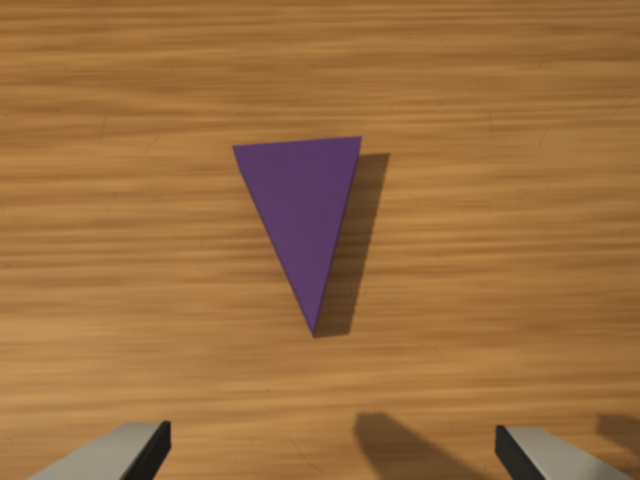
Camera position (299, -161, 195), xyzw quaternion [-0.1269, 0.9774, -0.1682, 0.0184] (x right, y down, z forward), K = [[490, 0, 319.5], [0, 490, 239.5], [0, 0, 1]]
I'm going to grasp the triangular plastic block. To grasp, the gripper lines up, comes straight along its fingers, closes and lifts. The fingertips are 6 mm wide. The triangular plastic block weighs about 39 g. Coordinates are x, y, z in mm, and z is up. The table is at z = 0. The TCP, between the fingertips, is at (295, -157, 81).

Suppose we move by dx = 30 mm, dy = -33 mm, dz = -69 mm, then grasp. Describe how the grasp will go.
It's held firmly, and lifts cleanly.

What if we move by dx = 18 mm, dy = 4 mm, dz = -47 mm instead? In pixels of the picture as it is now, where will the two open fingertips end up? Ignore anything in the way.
(153, 424) and (381, 427)

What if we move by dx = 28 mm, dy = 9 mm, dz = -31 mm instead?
(94, 434) and (350, 438)

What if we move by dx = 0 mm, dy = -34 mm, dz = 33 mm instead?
(186, 241) and (586, 246)
